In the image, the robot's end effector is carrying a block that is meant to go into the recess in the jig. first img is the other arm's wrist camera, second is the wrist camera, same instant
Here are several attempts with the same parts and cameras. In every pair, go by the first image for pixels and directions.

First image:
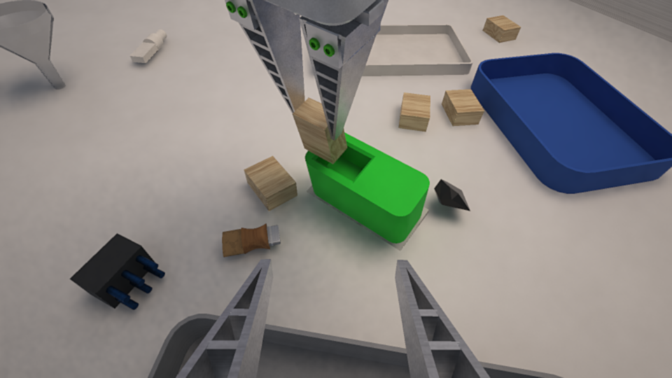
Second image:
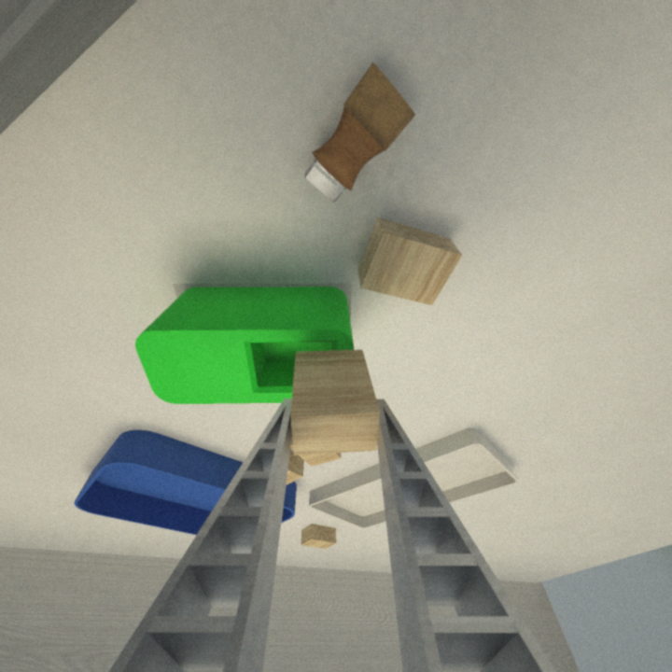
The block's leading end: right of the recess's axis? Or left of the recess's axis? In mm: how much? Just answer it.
11.9 mm left

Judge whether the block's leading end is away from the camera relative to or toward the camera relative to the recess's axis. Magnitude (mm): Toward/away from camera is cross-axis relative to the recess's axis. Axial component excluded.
10.4 mm away

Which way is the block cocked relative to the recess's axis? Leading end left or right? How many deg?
3° right

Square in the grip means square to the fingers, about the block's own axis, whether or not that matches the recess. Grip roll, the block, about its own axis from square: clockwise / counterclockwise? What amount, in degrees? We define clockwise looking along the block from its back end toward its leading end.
0°

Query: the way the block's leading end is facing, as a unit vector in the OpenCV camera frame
[0.14, 0.52, 0.84]

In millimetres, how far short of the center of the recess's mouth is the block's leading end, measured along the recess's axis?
1.1 mm

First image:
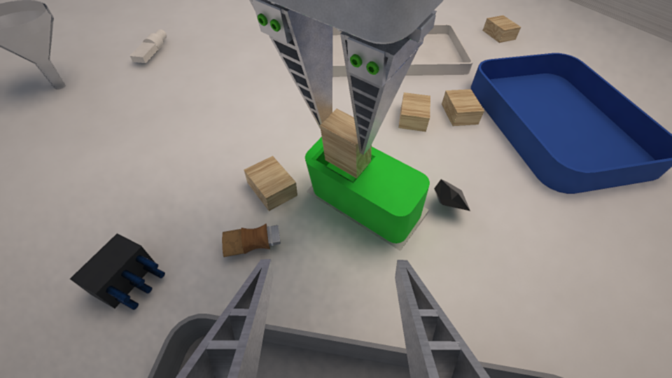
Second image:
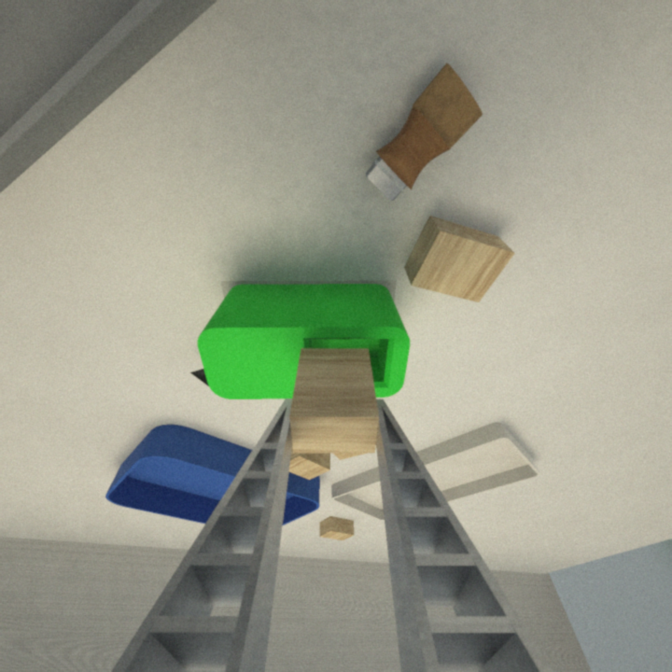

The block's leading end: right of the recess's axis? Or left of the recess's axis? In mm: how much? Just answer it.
3.2 mm right

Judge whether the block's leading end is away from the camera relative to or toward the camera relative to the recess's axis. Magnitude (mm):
5.7 mm toward

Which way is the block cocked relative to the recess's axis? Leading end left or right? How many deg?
1° left

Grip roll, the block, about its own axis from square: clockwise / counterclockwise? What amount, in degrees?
0°

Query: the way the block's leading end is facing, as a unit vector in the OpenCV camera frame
[0.07, 0.51, 0.86]

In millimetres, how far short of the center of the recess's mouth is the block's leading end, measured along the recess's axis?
3.4 mm

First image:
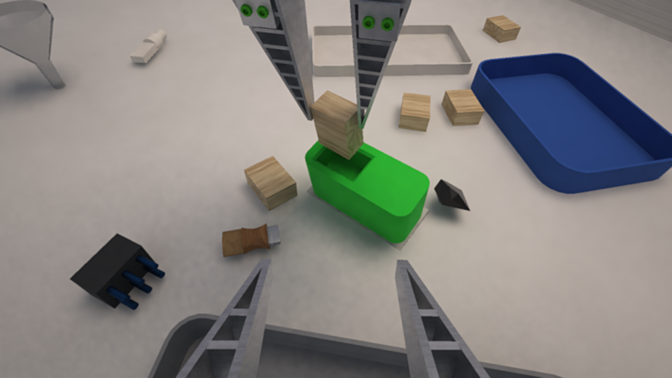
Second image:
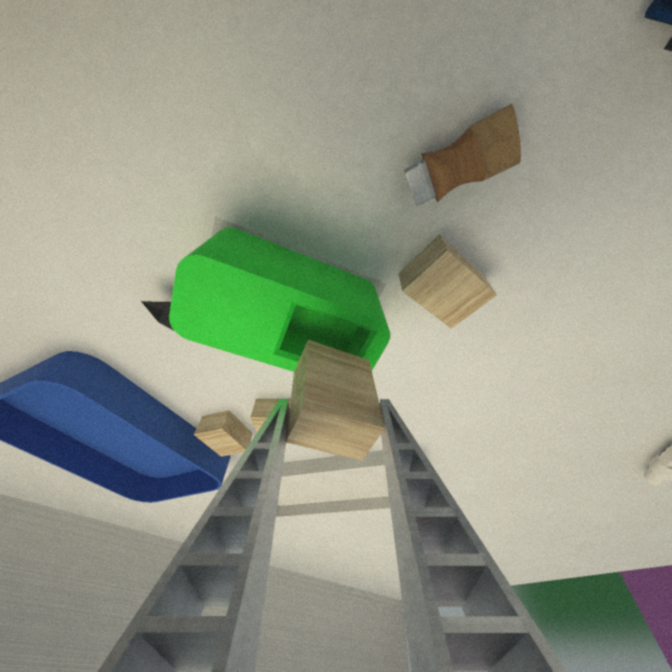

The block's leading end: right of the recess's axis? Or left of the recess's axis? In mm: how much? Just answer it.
0.3 mm left

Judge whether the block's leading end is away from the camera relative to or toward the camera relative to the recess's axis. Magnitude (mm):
7.9 mm away

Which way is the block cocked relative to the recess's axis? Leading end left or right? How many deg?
2° right

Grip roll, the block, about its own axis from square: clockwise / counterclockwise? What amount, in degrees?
23° clockwise

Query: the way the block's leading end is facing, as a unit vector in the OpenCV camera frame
[0.11, 0.52, 0.85]

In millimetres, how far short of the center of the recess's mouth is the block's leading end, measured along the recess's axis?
7.1 mm
